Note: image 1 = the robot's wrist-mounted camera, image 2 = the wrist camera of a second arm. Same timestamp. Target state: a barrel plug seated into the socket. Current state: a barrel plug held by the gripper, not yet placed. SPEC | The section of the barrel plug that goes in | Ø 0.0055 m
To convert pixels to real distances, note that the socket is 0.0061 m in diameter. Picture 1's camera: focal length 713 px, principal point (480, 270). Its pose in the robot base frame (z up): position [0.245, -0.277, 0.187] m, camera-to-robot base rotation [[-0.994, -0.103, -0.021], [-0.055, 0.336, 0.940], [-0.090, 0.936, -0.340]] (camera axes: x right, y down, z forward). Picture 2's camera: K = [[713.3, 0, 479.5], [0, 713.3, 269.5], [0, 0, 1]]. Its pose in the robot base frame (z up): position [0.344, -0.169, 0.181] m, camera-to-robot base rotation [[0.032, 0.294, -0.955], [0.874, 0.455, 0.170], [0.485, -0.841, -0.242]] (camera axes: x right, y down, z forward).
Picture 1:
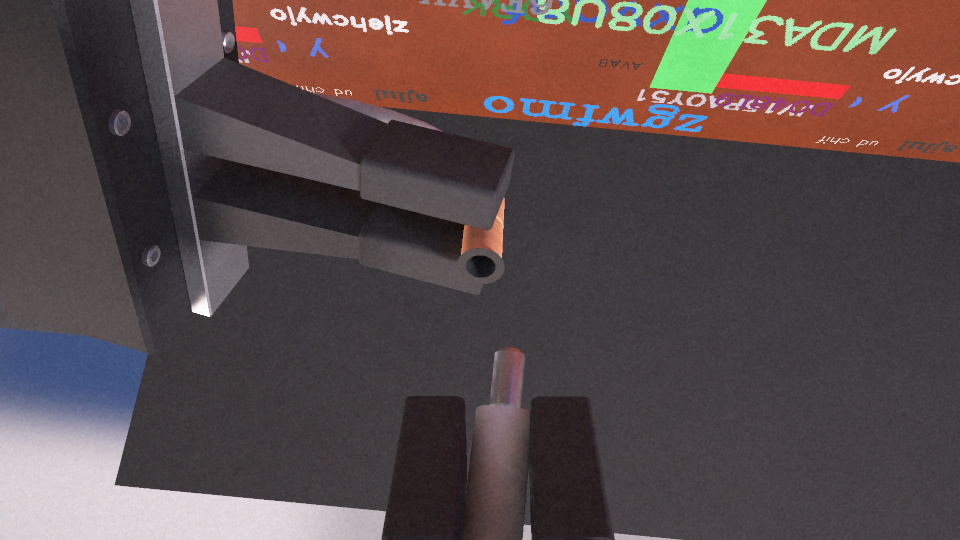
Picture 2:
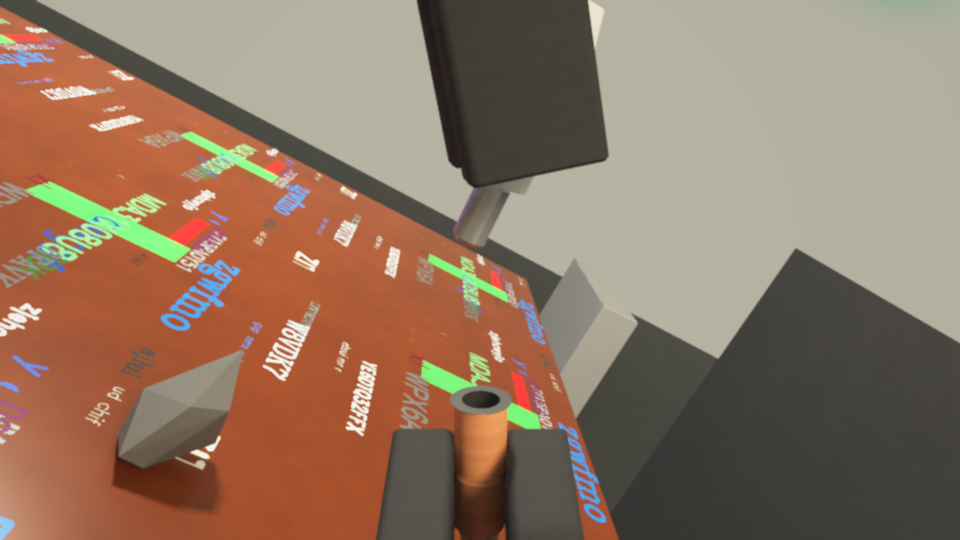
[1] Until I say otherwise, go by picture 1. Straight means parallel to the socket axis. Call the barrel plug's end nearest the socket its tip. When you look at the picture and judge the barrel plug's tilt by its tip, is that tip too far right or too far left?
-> The tip is too far right.

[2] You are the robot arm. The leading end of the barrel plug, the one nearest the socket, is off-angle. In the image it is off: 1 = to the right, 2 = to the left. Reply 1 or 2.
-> 1

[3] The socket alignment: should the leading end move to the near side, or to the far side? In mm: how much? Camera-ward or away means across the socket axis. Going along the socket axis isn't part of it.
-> far side, 2 mm

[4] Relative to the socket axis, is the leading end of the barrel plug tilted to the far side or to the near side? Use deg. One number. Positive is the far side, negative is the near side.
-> -25

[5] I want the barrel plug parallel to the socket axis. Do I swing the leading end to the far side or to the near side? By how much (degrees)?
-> far side, 25 degrees

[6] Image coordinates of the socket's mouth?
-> (480, 266)

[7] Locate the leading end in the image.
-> (510, 350)

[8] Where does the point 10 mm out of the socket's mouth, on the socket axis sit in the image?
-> (477, 300)

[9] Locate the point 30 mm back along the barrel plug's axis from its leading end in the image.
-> (492, 528)

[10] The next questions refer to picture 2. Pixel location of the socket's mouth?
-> (481, 399)

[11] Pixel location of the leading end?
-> (466, 242)

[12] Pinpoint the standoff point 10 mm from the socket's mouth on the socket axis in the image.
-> (481, 341)

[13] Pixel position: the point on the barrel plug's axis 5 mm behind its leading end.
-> (480, 214)

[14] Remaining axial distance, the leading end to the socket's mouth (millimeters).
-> 24 mm

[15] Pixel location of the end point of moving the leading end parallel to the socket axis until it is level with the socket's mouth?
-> (465, 381)

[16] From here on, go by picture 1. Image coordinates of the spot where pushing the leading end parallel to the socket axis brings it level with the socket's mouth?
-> (513, 261)
